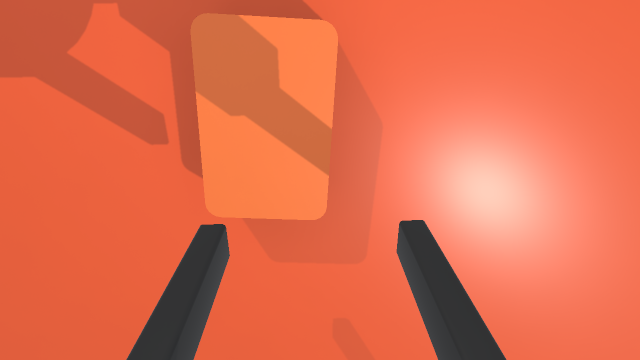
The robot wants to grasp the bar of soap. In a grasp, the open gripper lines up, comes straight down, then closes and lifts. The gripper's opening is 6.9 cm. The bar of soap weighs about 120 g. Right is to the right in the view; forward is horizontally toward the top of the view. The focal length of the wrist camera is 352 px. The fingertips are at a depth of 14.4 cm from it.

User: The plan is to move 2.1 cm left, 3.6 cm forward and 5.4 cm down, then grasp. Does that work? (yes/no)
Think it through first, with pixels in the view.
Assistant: Open fingertips: (202, 120) and (338, 118)
Their height above the table: 0.6 cm
Way in: clear.
The fingers overlap it by 2.1 cm from their tips.
Width at the pads: 6.0 cm
Once gripped, the pads press on it head-on.
Weight: about 120 g
Center of mass: (268, 121), 0.1 cm horizontally from the middle of where it's gripped
The pads can hold that.
Answer: yes
